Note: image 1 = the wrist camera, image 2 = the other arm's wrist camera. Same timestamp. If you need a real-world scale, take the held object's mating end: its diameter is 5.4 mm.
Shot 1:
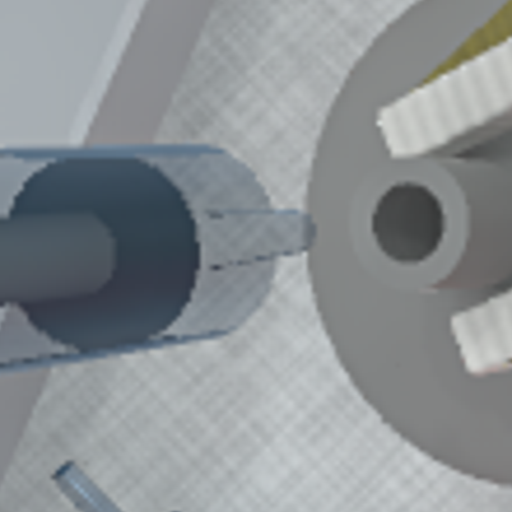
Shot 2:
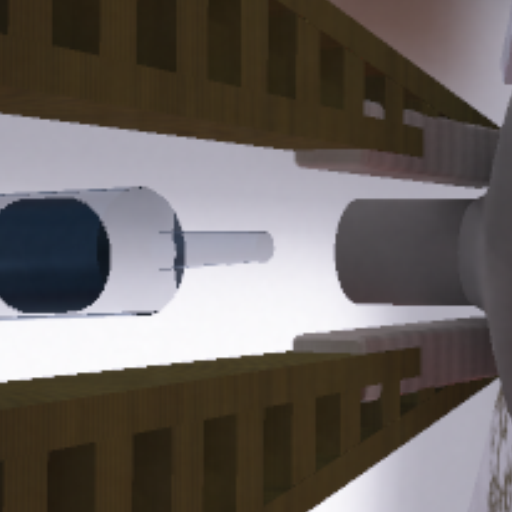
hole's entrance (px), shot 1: [408, 223]
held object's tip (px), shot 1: [297, 231]
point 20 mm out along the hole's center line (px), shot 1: [311, 221]
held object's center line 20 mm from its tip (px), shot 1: [184, 243]
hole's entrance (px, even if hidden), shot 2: [360, 251]
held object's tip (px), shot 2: [265, 246]
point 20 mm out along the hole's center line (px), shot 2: [218, 250]
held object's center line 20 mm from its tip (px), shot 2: [132, 251]
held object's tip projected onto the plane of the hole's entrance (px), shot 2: [374, 247]
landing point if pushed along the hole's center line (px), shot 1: [374, 232]
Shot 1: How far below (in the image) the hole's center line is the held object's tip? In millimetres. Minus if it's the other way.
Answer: 1.1
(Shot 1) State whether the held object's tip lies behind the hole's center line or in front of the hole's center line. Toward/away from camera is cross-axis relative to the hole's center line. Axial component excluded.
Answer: behind
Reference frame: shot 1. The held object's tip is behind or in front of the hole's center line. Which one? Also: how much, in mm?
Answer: 4.1 mm behind
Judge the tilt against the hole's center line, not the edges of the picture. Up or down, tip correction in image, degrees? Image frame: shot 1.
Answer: Down 3°
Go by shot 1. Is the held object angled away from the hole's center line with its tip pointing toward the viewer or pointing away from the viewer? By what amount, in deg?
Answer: 0°
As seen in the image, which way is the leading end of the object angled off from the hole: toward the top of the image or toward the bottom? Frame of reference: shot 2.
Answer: top
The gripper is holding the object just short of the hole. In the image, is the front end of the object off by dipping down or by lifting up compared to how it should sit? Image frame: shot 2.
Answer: up
